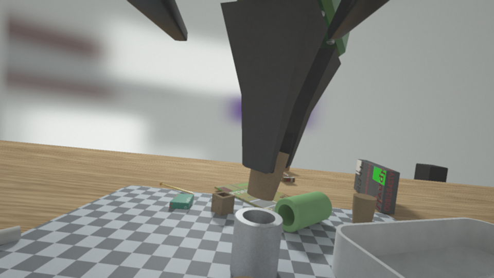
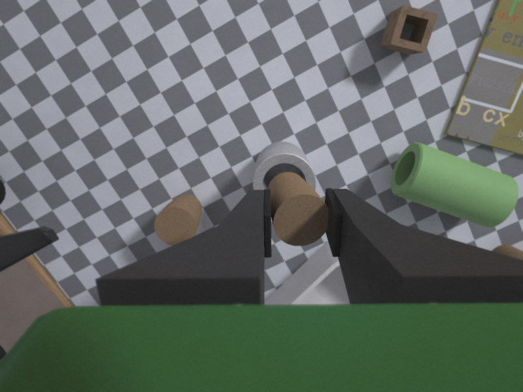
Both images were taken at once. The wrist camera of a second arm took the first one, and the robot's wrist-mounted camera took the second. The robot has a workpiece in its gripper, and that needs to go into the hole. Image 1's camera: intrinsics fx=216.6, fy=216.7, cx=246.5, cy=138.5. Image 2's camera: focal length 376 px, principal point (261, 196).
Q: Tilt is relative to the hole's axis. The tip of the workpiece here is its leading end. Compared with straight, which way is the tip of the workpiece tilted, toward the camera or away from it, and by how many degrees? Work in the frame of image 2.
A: Toward the camera, 8°
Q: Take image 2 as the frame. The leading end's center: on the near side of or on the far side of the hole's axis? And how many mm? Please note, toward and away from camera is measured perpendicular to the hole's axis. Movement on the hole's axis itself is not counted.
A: 1 mm to the near side
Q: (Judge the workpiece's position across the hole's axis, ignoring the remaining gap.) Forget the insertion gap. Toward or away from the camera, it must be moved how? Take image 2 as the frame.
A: Away from the camera
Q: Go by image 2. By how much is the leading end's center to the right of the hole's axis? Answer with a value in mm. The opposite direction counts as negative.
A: 1
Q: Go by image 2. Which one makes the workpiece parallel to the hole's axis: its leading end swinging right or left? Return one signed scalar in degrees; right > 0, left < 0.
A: 7
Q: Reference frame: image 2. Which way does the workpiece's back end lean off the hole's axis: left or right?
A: right
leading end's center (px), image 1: (260, 195)
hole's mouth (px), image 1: (258, 216)
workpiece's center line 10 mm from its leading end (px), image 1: (264, 180)
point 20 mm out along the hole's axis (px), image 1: (262, 184)
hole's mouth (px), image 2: (284, 184)
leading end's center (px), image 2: (286, 190)
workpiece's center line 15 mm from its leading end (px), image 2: (293, 204)
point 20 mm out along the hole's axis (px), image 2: (286, 196)
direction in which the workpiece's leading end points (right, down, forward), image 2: [-0.13, -0.40, 0.91]
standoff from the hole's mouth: 13 mm
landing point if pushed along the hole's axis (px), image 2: (285, 182)
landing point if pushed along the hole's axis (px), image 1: (257, 215)
